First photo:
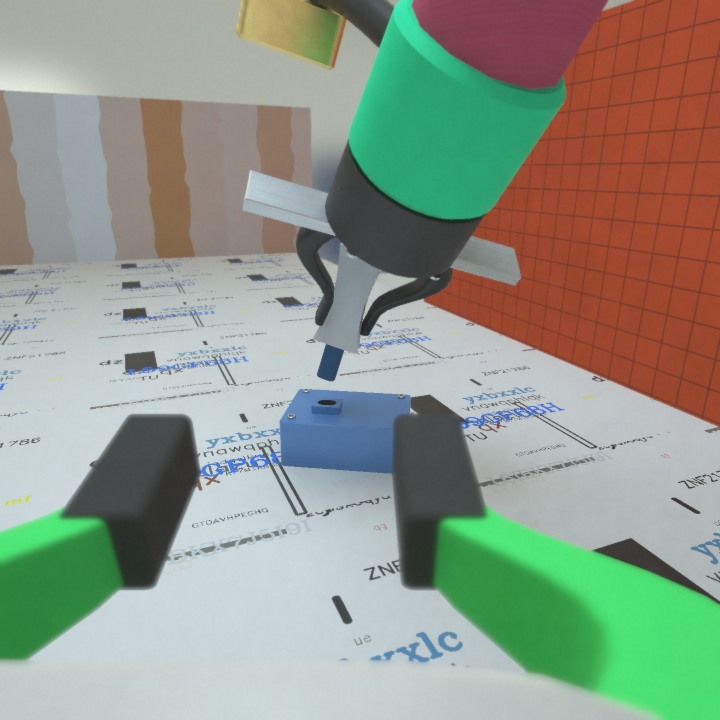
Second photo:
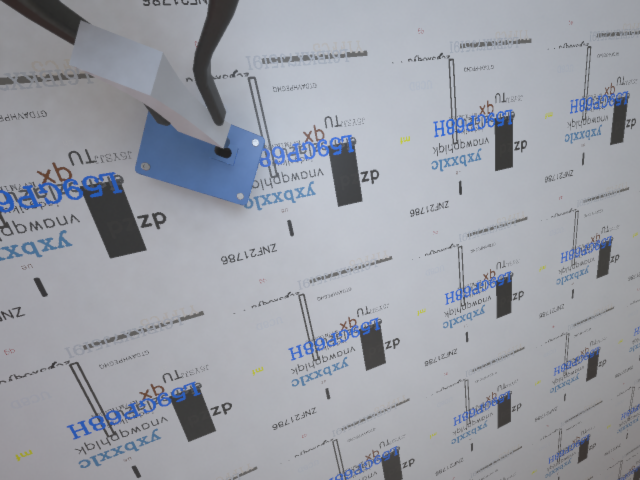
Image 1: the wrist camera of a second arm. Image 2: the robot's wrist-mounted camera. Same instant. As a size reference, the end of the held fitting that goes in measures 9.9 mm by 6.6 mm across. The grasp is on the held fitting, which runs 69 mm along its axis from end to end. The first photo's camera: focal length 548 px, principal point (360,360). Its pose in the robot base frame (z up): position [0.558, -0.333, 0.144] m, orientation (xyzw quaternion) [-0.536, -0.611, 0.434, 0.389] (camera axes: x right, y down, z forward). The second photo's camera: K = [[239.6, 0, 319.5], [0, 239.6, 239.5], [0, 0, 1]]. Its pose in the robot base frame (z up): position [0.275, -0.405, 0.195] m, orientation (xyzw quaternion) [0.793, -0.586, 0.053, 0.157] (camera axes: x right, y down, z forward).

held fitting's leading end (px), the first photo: (325,377)
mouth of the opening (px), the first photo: (327,402)
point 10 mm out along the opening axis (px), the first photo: (326,384)
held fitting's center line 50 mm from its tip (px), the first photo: (353,286)
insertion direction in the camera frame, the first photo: [-0.01, 0.95, 0.32]
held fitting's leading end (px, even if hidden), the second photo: (221,141)
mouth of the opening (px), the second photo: (223,151)
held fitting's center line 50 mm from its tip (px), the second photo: (162,94)
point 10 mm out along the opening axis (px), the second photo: (221,148)
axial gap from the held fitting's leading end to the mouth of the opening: 15.4 mm
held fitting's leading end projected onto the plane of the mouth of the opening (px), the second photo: (224,146)
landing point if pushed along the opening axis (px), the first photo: (326,404)
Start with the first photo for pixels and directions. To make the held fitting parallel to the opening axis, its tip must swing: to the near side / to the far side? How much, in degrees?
near side, 4 deg
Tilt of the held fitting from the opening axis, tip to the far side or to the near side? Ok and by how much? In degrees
far side, 4 deg
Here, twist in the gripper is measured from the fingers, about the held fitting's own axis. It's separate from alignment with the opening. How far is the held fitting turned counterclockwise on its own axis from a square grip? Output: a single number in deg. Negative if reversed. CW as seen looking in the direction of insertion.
-20
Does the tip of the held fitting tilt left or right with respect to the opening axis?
left
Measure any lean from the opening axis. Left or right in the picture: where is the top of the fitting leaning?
Right
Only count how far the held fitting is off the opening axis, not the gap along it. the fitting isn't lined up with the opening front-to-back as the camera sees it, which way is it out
forward, toward the camera
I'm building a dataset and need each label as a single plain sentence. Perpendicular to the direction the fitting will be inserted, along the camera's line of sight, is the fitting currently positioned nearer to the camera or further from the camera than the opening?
It is positioned nearer to the camera.
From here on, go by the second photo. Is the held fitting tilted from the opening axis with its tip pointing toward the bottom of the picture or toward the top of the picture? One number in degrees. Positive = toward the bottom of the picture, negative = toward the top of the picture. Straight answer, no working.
+6
